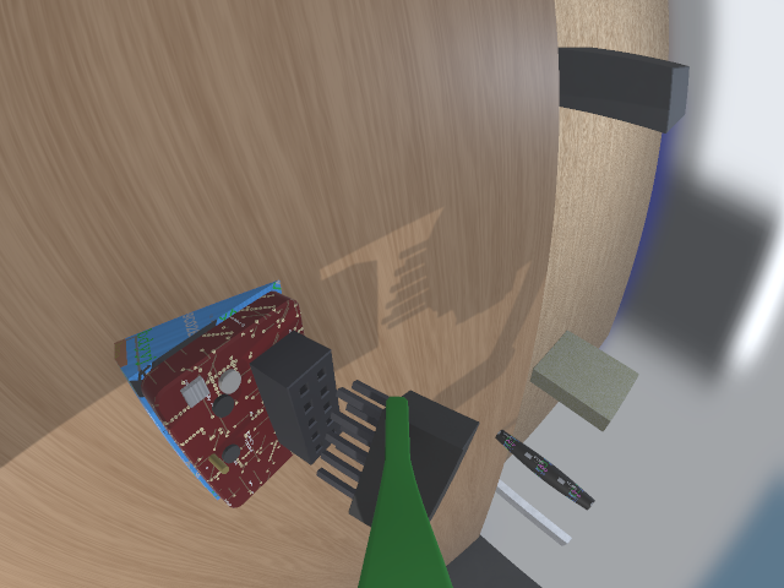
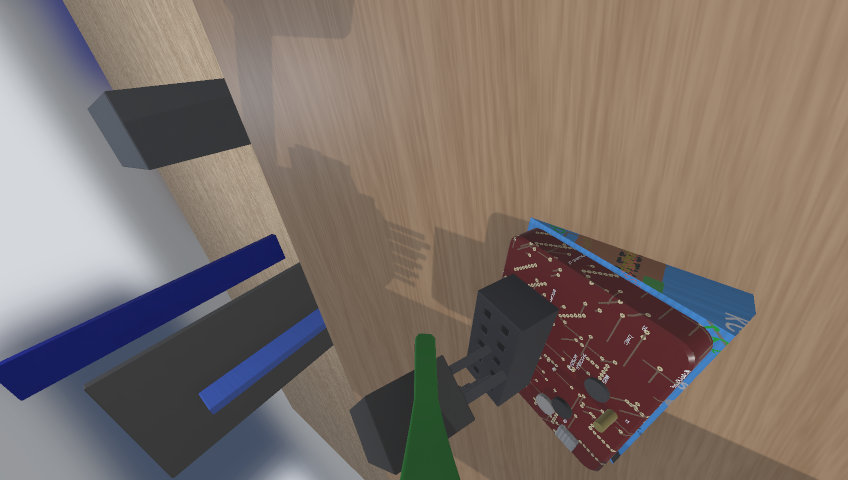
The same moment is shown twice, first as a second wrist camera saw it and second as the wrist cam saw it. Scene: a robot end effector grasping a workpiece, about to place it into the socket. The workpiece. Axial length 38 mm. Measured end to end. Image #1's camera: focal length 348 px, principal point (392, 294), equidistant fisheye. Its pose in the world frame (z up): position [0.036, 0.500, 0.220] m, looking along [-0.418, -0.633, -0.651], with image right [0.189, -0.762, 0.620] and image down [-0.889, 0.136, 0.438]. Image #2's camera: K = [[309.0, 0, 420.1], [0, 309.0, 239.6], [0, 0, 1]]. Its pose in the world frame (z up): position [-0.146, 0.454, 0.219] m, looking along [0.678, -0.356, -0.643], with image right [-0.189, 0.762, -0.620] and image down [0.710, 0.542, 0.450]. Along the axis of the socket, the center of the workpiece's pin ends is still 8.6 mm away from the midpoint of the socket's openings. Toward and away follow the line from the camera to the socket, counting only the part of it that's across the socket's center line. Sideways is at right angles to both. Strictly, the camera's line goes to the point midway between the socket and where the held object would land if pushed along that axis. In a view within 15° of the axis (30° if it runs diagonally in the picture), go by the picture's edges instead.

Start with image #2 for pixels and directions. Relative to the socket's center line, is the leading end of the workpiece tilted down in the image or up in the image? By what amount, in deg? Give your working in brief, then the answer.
Leading end at (473, 371)
30 mm back along its center line: (393, 419)
If it were straight, that would be at (393, 421)
The difference has a component of 1.8 px up in the image
At about 3.81 px/mm, that's 1.8 / 3.81 = 0.5 mm
Its tail end leans asin(0.5 / 30) = 1° that way, so its leading end points down in the image
Answer: down, 1°
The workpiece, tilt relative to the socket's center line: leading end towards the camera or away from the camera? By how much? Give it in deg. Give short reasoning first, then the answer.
Leading end at (473, 371)
30 mm back along its center line: (393, 419)
If it were straight, that would be at (393, 421)
The difference has a component of 0.6 px towards the camera
At about 0.59 px/mm, that's 0.6 / 0.59 = 1.0 mm
Its tail end leans asin(1.0 / 30) = 2° that way, so its leading end points away from the camera
Answer: away, 2°
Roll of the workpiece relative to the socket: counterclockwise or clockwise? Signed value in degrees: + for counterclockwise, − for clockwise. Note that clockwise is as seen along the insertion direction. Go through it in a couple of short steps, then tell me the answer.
Across its leading end, its midline runs from (465, 356) to (481, 386)
Matched to the socket, that would run from (463, 359) to (483, 384)
So it's rolled about 26° clockwise
Answer: -26
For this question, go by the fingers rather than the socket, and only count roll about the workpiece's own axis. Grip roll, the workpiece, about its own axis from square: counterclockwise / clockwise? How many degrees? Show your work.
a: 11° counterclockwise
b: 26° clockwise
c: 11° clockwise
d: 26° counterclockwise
Across its leading end, its midline runs from (465, 356) to (481, 386)
Square in the fingers, that would run from (463, 359) to (483, 384)
So it's rolled about 26° clockwise
Answer: b
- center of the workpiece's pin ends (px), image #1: (335, 430)
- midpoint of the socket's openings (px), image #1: (320, 414)
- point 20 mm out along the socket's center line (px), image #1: (370, 443)
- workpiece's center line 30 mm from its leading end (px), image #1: (419, 477)
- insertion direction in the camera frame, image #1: [-0.85, -0.30, 0.44]
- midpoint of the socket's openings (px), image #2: (487, 352)
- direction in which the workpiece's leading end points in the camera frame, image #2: [0.85, -0.27, 0.46]
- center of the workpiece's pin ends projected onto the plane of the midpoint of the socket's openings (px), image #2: (492, 359)
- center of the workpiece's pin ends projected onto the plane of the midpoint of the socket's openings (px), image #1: (315, 417)
